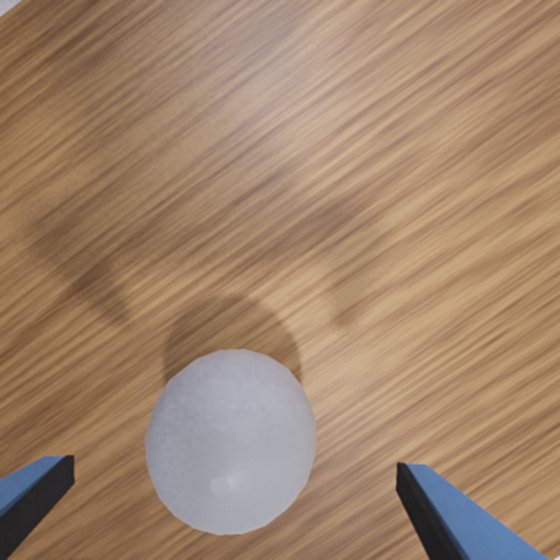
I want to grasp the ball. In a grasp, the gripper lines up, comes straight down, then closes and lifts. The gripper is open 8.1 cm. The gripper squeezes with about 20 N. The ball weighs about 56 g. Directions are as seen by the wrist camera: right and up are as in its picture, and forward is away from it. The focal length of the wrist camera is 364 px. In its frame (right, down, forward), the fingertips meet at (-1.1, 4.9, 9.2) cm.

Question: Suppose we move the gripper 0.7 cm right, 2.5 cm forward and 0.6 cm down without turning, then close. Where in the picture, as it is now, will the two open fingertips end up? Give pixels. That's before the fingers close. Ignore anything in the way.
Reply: (139, 446) and (391, 451)

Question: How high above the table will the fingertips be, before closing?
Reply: 3.5 cm

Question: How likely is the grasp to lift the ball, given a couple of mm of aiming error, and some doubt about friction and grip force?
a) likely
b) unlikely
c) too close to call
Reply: a
